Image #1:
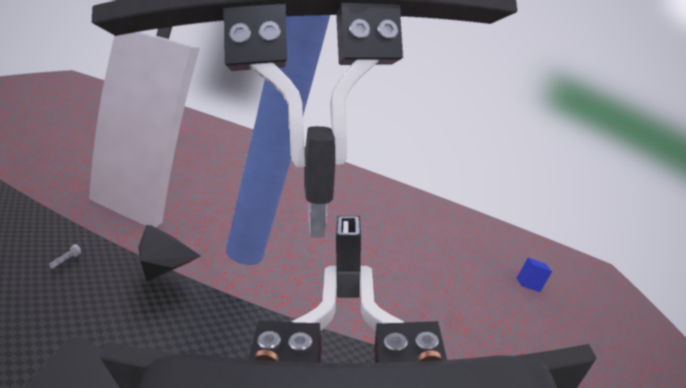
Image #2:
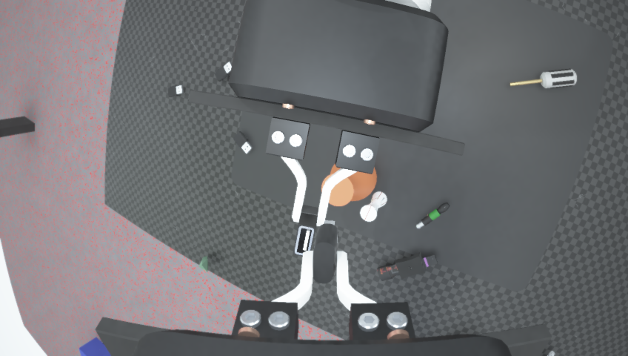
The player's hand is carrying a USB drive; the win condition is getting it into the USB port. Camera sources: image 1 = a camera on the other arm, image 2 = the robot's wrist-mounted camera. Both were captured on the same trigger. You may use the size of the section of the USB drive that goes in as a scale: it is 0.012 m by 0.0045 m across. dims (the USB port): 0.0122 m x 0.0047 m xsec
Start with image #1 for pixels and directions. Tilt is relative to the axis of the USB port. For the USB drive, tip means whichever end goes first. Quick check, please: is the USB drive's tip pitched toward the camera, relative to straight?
No

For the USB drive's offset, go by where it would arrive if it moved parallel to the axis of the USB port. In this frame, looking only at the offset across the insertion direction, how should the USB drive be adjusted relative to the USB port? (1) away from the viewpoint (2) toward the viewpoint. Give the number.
1

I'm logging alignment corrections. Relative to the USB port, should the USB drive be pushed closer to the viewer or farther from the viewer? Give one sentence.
It should be pushed farther from the viewer.

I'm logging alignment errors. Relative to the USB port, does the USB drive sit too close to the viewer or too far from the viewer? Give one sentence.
It sits too close to the viewer.

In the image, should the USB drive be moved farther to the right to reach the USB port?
Yes

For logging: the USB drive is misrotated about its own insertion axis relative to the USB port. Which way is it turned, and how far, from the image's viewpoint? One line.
counterclockwise 8 degrees

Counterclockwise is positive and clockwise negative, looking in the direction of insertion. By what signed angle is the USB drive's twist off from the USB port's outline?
+8°

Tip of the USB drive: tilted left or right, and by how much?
Left by 4°

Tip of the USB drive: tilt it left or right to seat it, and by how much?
Right by 4°

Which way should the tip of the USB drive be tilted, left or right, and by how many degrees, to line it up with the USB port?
Right, 4 degrees
